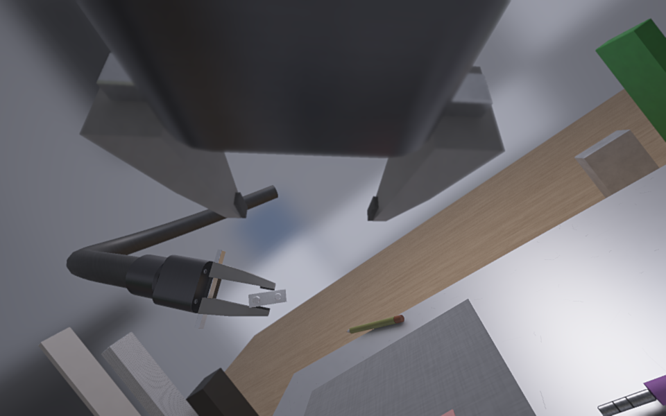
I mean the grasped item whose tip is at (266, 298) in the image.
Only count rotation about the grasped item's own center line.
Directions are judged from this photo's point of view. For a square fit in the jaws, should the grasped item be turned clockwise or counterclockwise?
clockwise
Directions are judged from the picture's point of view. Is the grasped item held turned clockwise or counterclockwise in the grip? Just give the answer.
counterclockwise
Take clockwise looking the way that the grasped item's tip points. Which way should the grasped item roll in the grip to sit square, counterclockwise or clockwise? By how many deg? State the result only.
counterclockwise, 18 degrees
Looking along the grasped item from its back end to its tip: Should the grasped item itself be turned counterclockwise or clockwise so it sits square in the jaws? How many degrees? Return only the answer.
counterclockwise, 18 degrees
